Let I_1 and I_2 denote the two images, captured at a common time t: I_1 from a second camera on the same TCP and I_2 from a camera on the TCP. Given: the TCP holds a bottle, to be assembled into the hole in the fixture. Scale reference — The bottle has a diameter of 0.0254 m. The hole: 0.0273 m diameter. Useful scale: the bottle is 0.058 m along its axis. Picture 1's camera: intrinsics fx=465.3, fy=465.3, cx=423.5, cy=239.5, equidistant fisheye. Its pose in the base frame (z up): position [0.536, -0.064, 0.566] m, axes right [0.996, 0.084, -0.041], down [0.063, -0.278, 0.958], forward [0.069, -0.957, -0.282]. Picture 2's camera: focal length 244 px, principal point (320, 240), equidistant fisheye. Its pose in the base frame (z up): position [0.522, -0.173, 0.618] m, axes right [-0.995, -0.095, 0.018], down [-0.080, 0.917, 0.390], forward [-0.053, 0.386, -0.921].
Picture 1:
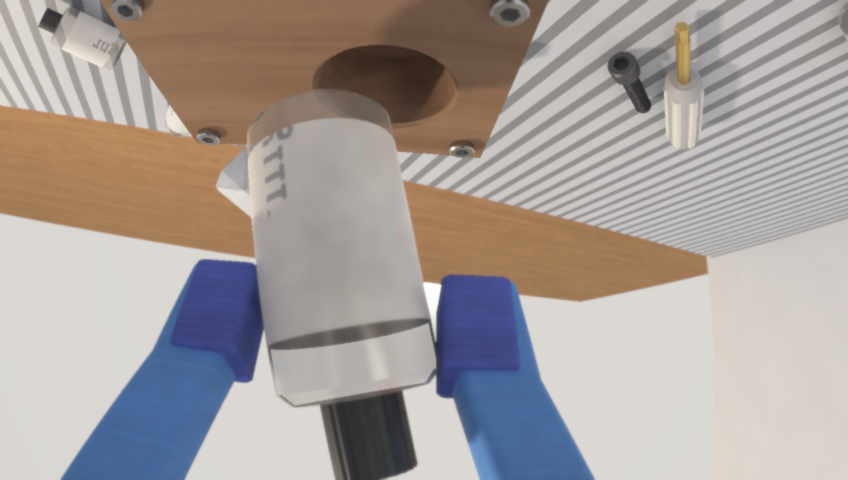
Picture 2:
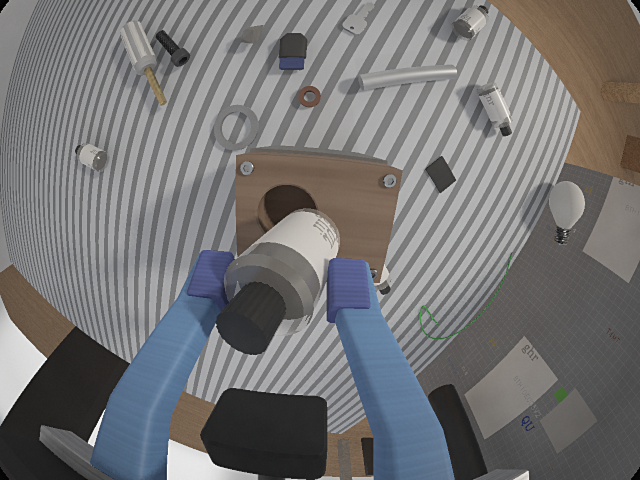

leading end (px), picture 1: (317, 124)
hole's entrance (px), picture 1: (385, 91)
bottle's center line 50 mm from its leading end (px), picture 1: (365, 419)
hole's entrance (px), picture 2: (286, 215)
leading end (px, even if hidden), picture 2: (310, 237)
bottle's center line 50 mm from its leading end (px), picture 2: (256, 311)
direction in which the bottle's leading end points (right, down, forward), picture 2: [0.22, -0.37, 0.90]
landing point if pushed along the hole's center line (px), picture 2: (310, 227)
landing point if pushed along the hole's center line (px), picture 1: (326, 73)

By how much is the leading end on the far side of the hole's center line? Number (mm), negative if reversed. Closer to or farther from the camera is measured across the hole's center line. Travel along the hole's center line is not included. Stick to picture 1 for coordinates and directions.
-3.7

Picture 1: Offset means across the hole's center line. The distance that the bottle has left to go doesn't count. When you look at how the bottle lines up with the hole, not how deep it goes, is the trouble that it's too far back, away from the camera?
No

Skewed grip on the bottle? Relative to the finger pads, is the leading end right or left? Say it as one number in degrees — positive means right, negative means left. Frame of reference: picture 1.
-14

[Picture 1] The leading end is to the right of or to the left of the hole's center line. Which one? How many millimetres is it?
left, 11.7 mm

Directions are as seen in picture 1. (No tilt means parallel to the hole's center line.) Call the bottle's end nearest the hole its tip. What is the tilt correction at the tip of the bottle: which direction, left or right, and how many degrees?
Right, 14°

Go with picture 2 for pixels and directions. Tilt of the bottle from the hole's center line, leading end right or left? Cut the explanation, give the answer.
right

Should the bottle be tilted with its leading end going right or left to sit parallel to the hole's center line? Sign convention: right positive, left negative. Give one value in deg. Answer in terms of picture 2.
-14
